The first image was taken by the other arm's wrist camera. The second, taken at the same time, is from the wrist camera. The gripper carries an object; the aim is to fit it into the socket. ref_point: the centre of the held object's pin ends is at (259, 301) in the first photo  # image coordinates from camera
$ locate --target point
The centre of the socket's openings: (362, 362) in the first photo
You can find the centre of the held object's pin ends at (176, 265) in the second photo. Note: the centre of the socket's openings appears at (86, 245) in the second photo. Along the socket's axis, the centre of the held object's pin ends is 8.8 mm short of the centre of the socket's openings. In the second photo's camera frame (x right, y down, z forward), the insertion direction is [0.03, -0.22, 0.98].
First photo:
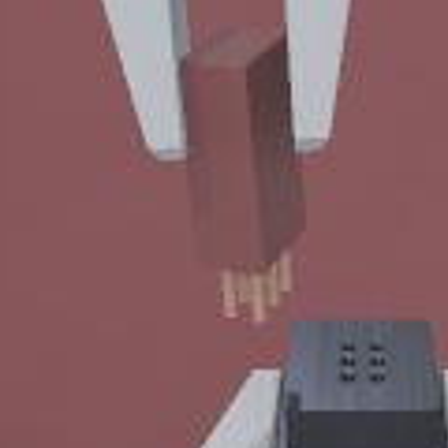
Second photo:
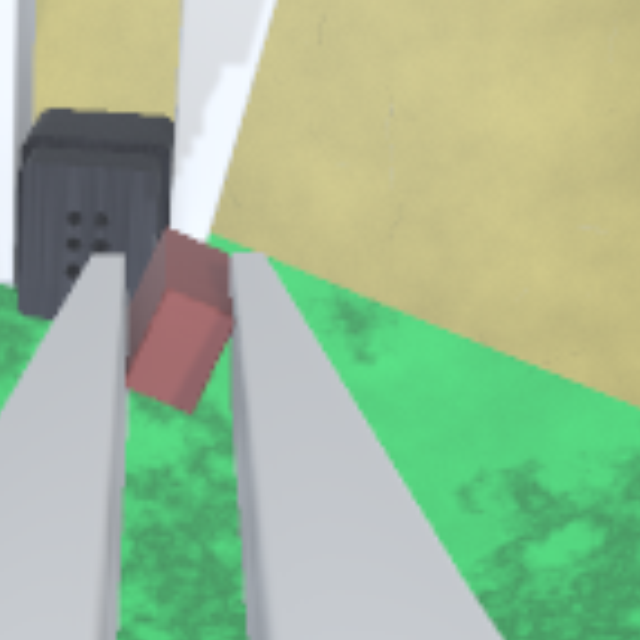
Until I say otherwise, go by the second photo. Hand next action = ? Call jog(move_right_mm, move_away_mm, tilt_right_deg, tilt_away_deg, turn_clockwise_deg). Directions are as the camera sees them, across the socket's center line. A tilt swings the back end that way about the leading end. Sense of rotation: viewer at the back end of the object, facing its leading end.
jog(-11.4, 3.1, -2, 3, -21)
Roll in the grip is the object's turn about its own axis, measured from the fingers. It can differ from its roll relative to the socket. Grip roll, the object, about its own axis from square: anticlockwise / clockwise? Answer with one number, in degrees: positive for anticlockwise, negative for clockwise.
-24
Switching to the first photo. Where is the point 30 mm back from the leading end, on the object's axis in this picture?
(234, 51)
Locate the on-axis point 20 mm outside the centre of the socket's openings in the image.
(362, 206)
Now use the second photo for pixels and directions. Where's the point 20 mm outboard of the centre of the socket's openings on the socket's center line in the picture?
(69, 301)
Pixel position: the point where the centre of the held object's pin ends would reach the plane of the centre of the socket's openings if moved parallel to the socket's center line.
(179, 243)
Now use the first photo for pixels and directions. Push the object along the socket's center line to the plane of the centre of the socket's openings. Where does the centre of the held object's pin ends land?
(262, 367)
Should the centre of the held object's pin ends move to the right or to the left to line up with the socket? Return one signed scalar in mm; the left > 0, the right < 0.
-11.8
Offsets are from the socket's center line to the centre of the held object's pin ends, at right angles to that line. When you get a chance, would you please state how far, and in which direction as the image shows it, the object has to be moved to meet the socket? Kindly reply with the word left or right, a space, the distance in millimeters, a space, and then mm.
right 11.8 mm
